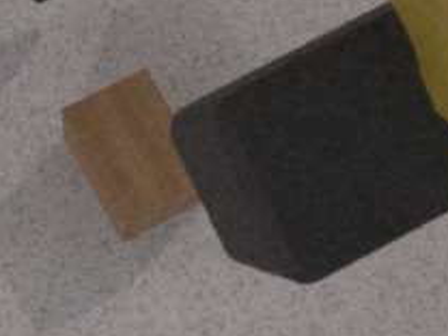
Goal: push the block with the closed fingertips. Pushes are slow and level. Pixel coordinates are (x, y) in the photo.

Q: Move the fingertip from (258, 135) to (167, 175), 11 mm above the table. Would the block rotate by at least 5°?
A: Yes
